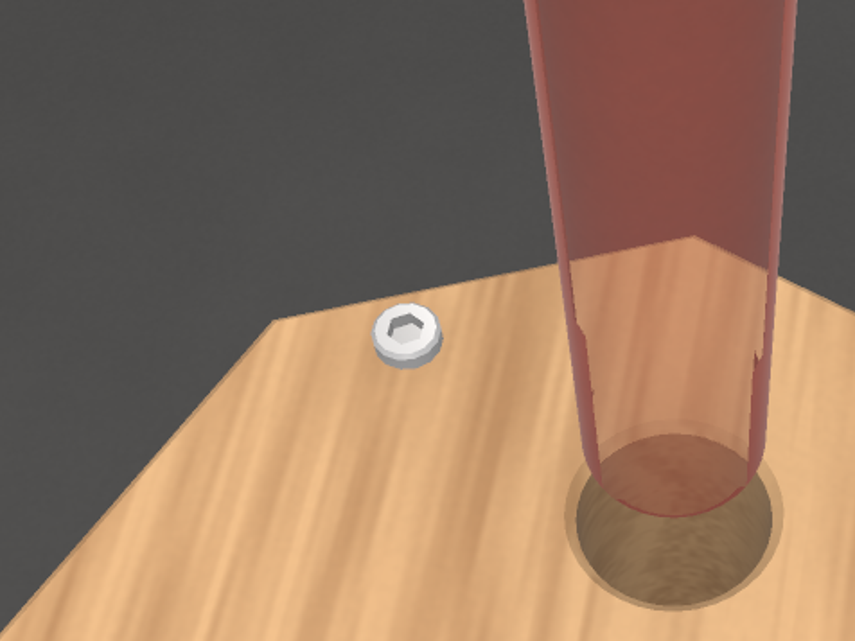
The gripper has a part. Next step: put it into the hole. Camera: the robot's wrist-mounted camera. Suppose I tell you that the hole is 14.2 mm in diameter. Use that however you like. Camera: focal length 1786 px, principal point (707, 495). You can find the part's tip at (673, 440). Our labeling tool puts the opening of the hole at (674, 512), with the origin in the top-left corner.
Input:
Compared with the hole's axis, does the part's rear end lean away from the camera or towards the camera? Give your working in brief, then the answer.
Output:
Bottom at (673, 440)
30 mm back along its center line: (666, 189)
If it were straight, that would be at (665, 161)
The difference has a component of 27.6 px towards the camera
At about 14.17 px/mm, that's 27.6 / 14.17 = 1.9 mm
Its rear end leans asin(1.9 / 30) = 4° that way, so its bottom points away from the camera
Final answer: towards
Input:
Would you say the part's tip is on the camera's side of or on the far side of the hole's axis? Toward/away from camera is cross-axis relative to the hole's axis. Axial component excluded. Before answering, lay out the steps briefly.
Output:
Bottom at (673, 440), hole at (674, 512)
Gap along the axis ≈ 4.9 mm
Pushed straight in, it lands at (675, 475)
Its miss has a component of 36.9 px away from the camera
Scale that way ≈ 12.07 px/mm
Offset = 36.9 / 12.07 = 3.1 mm
Final answer: far side
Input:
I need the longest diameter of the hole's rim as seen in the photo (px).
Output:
197 px
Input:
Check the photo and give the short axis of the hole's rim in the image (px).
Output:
172 px
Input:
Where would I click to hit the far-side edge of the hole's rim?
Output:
(671, 428)
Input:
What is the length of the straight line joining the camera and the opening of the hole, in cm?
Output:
12.8 cm
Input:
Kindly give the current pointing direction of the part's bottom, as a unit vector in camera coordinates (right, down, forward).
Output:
[0.00, 0.43, 0.90]
